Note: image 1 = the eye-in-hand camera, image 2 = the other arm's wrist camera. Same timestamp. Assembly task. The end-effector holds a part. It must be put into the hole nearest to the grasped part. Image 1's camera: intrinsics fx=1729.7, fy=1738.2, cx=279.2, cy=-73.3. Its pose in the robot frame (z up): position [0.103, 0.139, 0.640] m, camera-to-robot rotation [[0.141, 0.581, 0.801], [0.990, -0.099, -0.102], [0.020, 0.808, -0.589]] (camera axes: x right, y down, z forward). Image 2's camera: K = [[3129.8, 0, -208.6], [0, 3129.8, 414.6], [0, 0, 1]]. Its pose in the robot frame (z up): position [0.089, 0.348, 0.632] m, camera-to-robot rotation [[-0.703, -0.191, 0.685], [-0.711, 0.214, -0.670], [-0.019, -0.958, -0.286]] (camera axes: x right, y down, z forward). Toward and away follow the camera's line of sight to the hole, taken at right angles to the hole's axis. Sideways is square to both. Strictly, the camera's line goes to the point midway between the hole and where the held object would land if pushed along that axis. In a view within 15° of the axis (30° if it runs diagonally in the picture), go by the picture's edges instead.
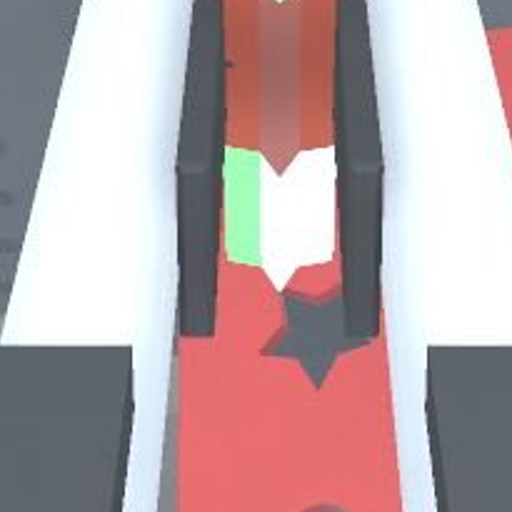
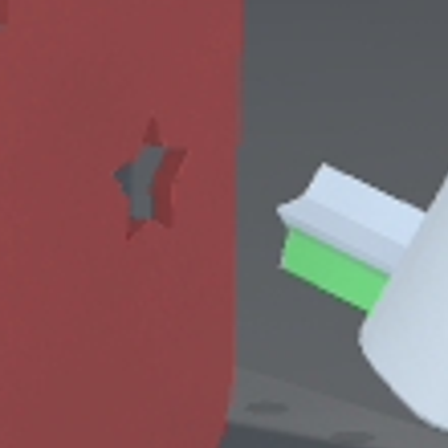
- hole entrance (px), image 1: (316, 328)
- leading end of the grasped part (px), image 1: (279, 246)
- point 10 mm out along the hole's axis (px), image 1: (296, 288)
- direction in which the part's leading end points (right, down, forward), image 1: [0.00, 0.73, 0.68]
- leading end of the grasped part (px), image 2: (312, 217)
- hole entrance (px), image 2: (152, 182)
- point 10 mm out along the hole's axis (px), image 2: (241, 195)
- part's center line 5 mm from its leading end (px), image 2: (351, 237)
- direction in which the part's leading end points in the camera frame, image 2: [-0.59, -0.40, 0.71]
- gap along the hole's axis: 1.77 cm
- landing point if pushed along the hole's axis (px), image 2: (152, 192)
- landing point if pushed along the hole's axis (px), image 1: (315, 319)
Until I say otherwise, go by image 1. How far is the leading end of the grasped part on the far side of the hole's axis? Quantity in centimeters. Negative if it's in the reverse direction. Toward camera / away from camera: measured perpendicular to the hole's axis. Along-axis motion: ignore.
0.09
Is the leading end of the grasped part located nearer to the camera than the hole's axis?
no
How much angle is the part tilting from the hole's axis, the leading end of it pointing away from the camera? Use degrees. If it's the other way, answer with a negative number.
-5
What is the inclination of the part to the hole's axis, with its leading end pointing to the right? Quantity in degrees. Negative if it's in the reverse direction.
-16
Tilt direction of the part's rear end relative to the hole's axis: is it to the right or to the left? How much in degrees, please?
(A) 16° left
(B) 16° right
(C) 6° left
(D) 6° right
B
